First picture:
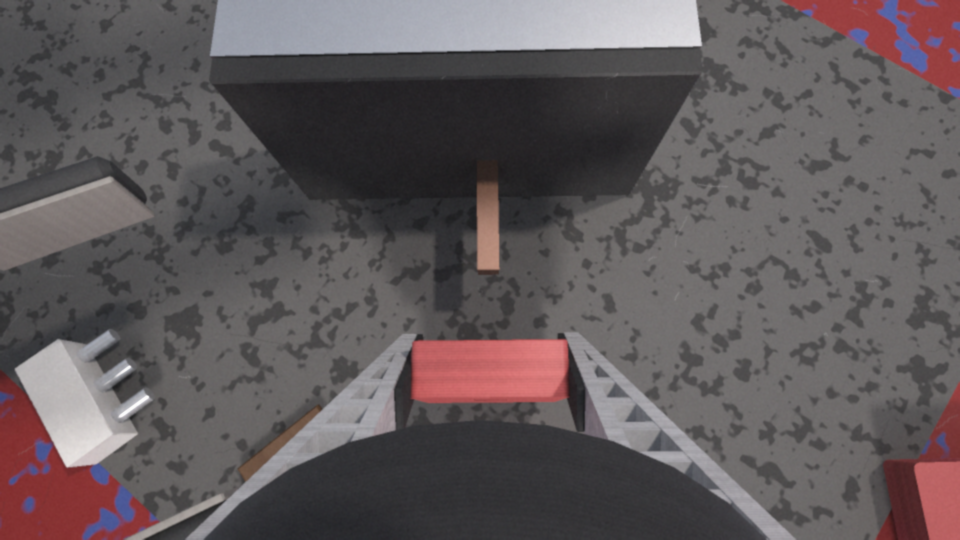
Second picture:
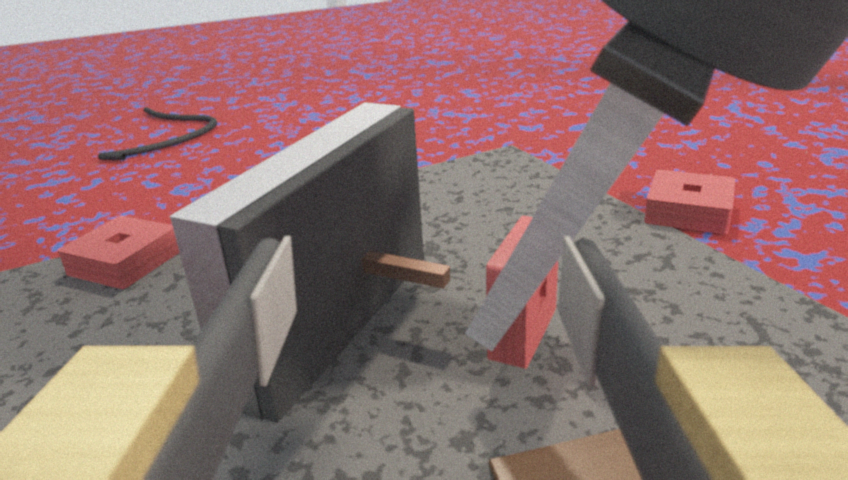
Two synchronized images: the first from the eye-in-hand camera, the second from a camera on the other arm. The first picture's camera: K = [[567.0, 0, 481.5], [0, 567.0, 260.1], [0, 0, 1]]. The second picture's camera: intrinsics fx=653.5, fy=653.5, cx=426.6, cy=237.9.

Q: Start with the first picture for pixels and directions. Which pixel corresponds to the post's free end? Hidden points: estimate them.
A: (488, 272)
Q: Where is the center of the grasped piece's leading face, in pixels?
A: (490, 349)
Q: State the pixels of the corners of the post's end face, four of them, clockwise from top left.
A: (477, 269), (499, 269), (499, 274), (478, 274)
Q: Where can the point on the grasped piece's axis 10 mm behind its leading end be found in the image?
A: (490, 385)
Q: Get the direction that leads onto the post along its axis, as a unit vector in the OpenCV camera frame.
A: [-0.01, -0.96, 0.27]
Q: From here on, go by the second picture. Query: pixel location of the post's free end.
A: (446, 277)
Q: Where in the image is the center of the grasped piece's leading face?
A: (505, 285)
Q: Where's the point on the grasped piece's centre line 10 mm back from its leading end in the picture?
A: (532, 291)
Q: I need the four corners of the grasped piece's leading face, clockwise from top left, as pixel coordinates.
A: (522, 213), (521, 302), (486, 361), (485, 265)
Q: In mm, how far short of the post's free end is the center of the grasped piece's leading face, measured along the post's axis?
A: 23 mm
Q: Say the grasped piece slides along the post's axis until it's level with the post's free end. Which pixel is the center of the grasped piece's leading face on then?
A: (446, 274)
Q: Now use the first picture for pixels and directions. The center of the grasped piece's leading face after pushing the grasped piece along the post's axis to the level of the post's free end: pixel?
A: (489, 271)
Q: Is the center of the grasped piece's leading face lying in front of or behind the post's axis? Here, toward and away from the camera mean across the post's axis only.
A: in front
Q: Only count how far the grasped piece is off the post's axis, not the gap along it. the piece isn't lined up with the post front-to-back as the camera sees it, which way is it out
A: forward, toward the camera
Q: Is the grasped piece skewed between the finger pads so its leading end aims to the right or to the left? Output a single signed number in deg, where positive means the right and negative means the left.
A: 0
